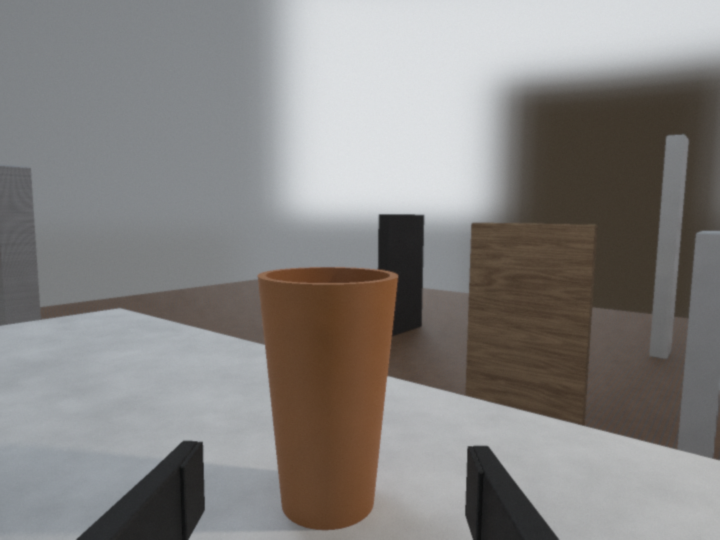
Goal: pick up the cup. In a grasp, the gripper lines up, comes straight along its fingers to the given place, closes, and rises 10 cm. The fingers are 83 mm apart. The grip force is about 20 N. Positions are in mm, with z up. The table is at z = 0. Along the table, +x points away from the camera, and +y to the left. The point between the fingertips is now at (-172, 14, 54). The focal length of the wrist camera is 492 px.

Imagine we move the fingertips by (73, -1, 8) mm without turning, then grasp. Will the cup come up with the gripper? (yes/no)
yes

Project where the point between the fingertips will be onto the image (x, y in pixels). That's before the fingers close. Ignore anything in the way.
(343, 377)

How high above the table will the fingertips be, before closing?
62 mm

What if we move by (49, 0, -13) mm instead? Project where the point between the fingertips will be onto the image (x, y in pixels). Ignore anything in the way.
(340, 445)

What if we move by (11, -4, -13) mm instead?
(347, 495)

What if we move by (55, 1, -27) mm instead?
(338, 469)

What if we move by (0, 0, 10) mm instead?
(334, 447)

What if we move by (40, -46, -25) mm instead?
(454, 485)

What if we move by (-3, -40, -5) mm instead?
(462, 500)

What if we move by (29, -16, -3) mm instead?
(380, 444)
